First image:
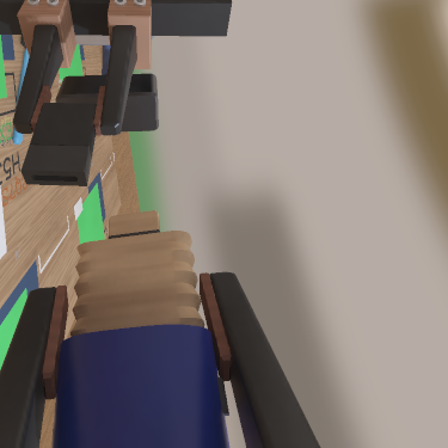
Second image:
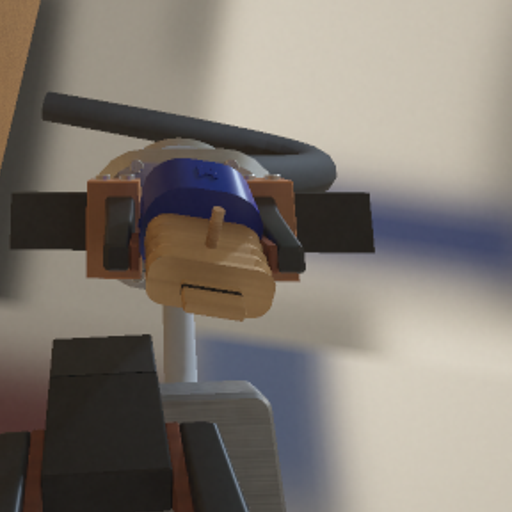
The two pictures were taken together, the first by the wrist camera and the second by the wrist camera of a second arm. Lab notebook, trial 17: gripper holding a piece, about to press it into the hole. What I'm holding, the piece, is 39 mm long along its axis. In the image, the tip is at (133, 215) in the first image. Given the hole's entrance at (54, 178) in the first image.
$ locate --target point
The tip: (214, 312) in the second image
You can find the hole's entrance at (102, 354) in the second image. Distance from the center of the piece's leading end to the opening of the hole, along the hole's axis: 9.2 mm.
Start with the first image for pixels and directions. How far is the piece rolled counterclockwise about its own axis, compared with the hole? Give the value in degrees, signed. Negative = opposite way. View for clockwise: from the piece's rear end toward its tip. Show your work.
Across its tip, its midline runs from (110, 218) to (156, 211)
Matched to the hole, that would run from (110, 216) to (157, 213)
So it's rolled about 10° counterclockwise
Answer: 10
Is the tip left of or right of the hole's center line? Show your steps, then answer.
Tip at (133, 215), hole at (54, 178)
Gap along the axis ≈ 9.2 mm
Pushed straight in, it lands at (135, 180)
Its miss has a component of 80.2 px right
Scale that way ≈ 3.56 px/mm
Offset = 80.2 / 3.56 = 22.5 mm
Answer: right
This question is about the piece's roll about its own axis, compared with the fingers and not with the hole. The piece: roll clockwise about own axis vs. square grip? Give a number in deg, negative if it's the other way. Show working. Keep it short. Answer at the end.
Across its tip, its midline runs from (110, 218) to (156, 211)
Square in the fingers, that would run from (110, 216) to (157, 213)
So it's rolled about 10° counterclockwise
Answer: -10
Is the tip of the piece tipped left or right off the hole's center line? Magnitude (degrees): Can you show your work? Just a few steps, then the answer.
Tip at (133, 215)
30 mm back along its center line: (140, 383)
If it were straight, that would be at (125, 383)
The difference has a component of 15.1 px right
At about 5.25 px/mm, that's 15.1 / 5.25 = 2.9 mm
Its rear end leans asin(2.9 / 30) = 6° that way, so its tip points left
Answer: 6 degrees left
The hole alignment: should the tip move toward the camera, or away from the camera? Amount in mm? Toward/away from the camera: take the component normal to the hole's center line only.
4.2 mm away
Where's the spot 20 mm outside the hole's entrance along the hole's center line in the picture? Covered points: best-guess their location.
(34, 260)
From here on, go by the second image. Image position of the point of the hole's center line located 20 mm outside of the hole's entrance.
(100, 281)
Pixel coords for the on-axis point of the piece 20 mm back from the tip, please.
(202, 249)
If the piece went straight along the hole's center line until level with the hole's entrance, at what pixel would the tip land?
(226, 348)
